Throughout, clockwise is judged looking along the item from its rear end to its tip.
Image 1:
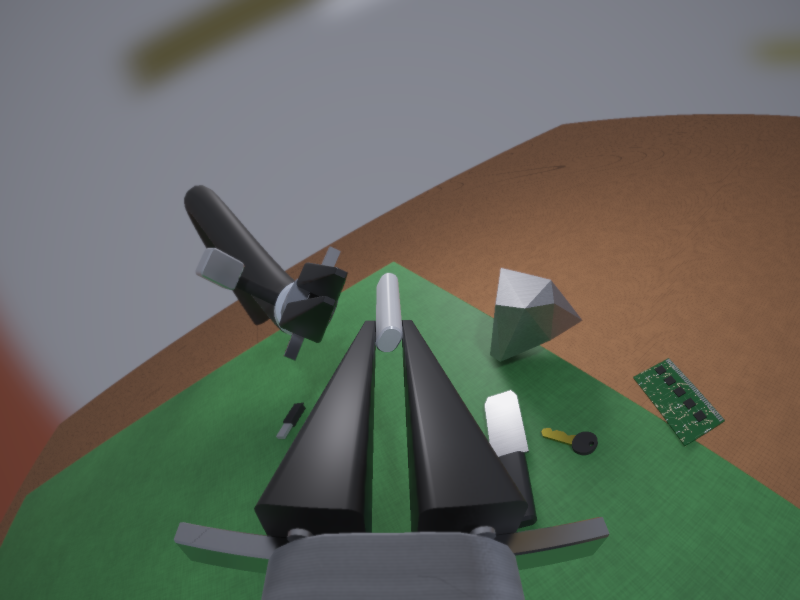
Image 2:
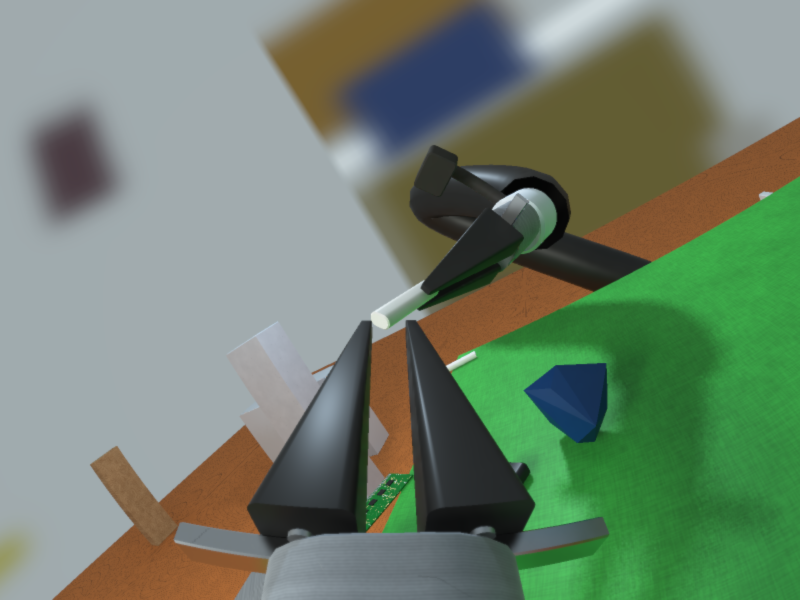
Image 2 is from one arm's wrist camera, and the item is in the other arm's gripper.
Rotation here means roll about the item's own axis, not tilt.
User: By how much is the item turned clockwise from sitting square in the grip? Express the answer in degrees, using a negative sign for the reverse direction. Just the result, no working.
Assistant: 26
